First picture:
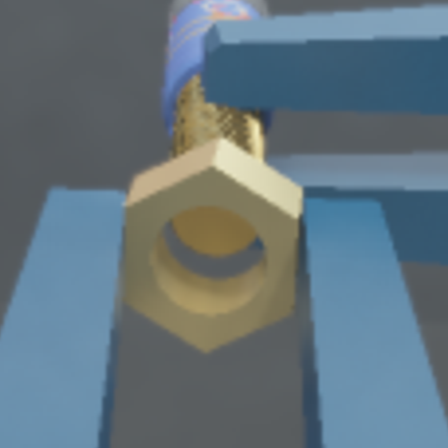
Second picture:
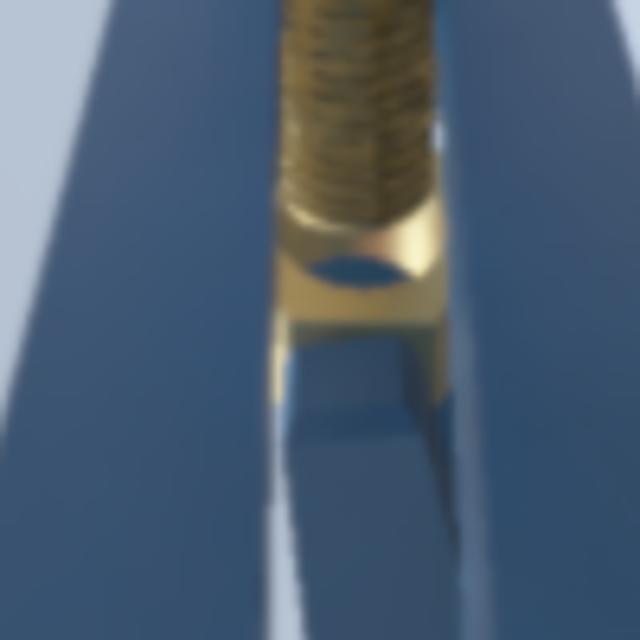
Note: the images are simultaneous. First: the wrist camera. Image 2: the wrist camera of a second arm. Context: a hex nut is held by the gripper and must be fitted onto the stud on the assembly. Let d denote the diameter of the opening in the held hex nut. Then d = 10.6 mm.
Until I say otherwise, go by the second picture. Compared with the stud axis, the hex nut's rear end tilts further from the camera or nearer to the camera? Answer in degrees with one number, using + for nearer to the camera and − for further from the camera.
-4.9

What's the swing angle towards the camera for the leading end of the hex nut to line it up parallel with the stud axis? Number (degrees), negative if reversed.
-4.9

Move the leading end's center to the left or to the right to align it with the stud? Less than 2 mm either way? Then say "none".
none

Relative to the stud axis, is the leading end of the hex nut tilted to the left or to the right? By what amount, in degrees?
Right, 0.6°
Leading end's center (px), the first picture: (217, 227)
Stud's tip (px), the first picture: (217, 212)
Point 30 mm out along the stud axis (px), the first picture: (216, 344)
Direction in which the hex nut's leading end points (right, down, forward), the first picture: [0.09, -0.36, 0.93]
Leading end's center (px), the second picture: (360, 226)
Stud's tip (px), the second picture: (357, 185)
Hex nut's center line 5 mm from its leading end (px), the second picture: (359, 279)
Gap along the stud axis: 3.5 mm
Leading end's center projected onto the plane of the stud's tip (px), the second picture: (360, 185)
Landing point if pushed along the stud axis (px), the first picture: (217, 214)
